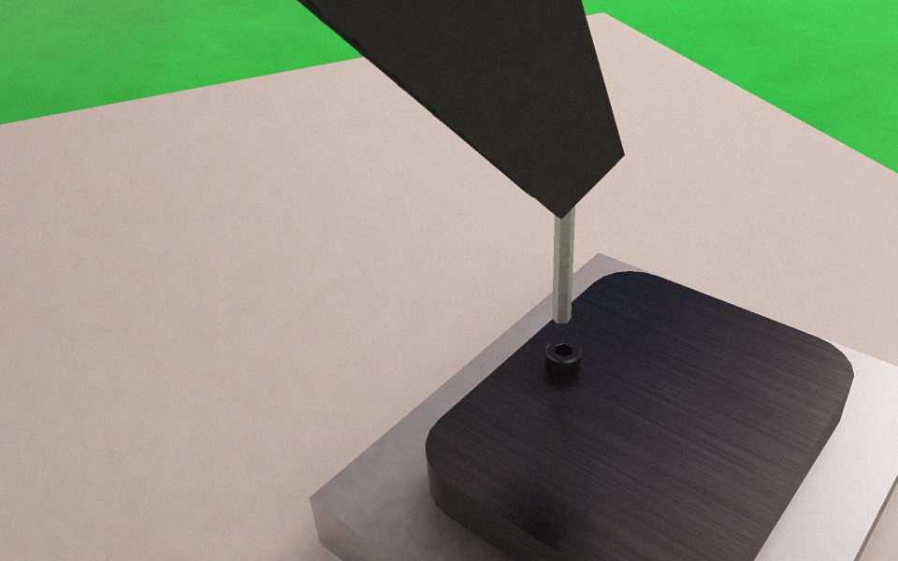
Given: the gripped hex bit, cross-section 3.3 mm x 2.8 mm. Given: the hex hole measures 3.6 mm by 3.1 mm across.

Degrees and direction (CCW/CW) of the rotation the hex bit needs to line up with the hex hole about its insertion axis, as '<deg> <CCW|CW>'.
21 CCW
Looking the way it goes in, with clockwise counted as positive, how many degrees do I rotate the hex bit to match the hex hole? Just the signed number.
-21
